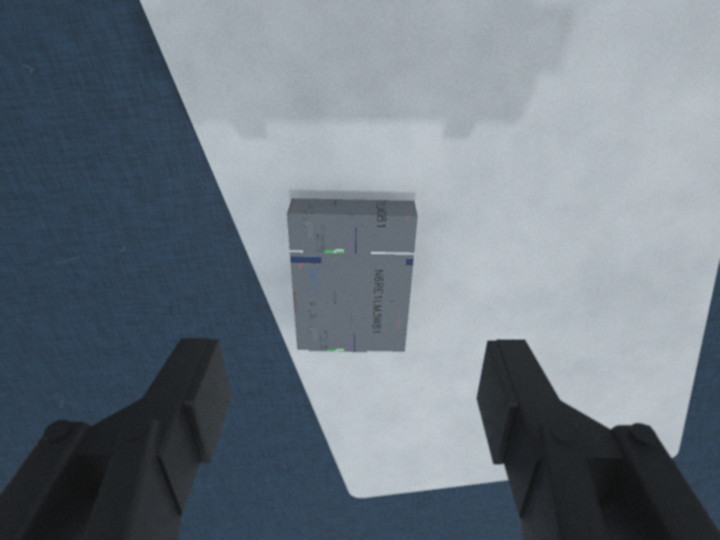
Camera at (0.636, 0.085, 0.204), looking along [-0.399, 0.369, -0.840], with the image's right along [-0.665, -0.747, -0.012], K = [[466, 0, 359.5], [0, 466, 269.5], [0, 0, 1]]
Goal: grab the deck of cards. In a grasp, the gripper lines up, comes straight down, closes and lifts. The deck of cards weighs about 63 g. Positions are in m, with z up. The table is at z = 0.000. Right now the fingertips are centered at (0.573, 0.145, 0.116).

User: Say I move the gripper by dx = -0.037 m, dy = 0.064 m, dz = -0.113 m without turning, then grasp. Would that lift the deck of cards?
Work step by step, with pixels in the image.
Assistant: Open fingertips: (256, 311) and (376, 311)
Their height above the table: 0.003 m
Way in: a finger hits the deck of cards at (378, 312).
Answer: No

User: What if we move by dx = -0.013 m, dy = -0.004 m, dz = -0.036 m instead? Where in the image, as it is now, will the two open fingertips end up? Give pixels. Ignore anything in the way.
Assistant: (292, 307) and (490, 307)

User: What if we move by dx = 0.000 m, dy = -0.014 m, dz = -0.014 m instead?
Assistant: (271, 307) and (512, 307)
